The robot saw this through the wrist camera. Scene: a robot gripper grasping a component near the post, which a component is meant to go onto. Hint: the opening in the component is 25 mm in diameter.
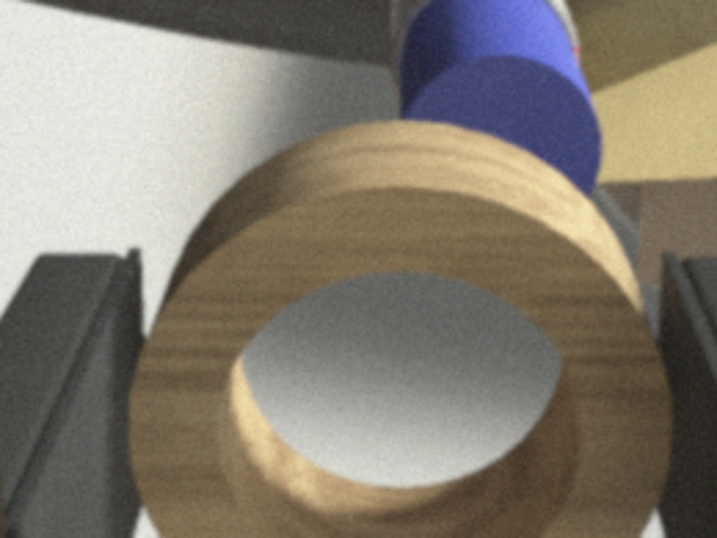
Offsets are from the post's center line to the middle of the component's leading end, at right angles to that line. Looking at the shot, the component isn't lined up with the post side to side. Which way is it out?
Left

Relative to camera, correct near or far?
Near

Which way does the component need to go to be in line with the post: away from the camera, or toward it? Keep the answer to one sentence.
It needs to go toward the camera.

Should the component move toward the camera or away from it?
toward
